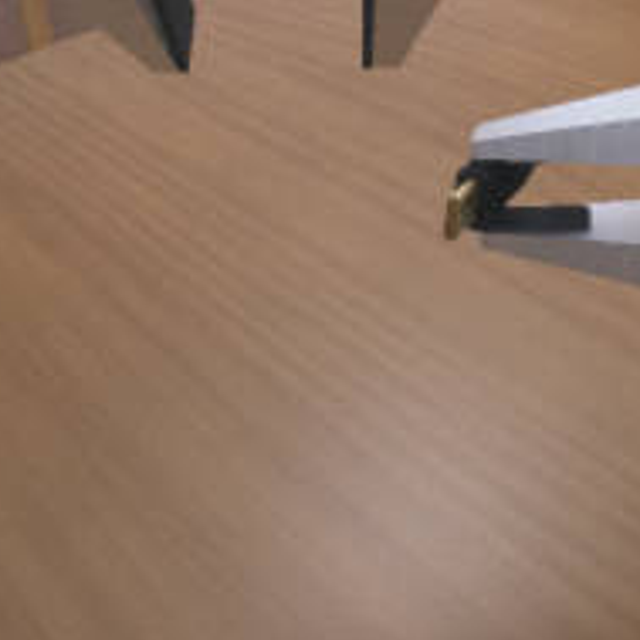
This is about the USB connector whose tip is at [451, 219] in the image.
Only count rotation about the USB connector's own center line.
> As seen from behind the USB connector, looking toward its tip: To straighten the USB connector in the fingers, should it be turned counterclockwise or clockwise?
Clockwise

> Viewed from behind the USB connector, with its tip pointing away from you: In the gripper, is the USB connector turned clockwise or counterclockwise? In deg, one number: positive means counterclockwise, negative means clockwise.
13

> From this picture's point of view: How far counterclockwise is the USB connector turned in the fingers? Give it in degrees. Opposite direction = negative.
-13
